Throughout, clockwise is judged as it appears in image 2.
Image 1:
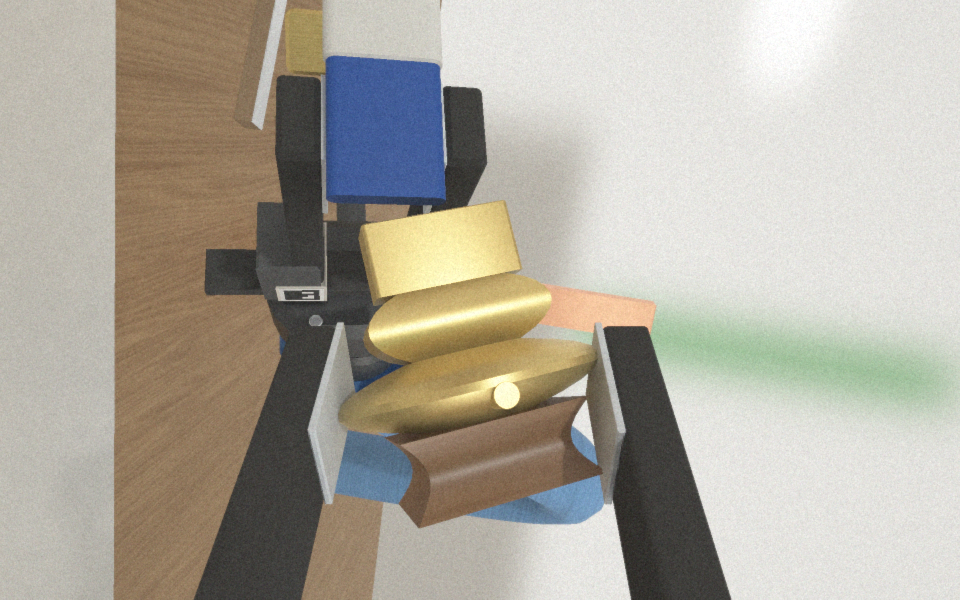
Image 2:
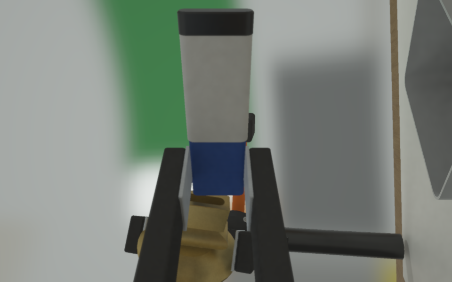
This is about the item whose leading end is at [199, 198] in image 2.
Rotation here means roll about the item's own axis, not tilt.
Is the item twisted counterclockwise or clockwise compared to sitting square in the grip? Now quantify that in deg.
counterclockwise, 14 deg
